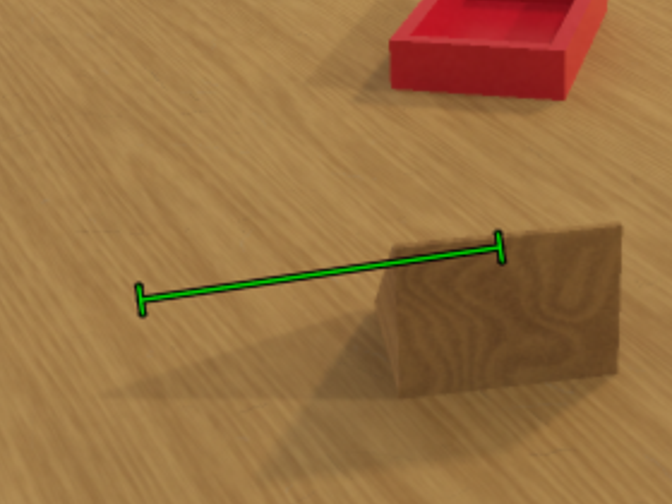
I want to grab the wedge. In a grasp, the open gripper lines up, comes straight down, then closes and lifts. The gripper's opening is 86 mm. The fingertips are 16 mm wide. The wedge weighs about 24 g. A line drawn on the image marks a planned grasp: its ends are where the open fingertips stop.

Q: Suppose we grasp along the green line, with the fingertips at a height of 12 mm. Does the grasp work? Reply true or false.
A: false
